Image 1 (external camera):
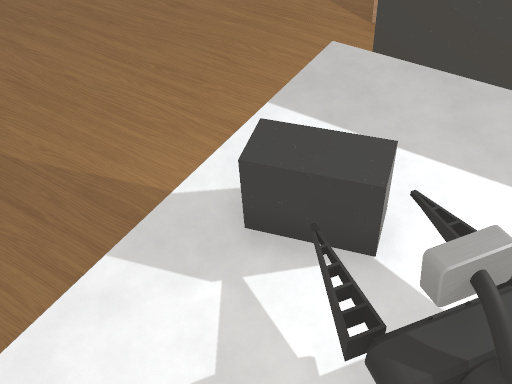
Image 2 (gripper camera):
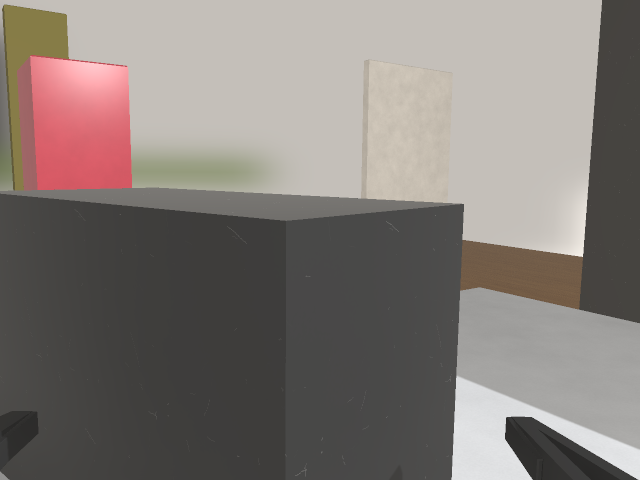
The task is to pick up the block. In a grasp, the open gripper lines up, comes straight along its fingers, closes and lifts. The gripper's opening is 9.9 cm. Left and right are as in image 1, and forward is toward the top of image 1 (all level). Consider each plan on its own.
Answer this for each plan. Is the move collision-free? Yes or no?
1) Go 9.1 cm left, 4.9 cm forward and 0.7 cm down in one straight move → No
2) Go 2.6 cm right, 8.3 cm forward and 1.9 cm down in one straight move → No
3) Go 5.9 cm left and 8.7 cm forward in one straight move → No
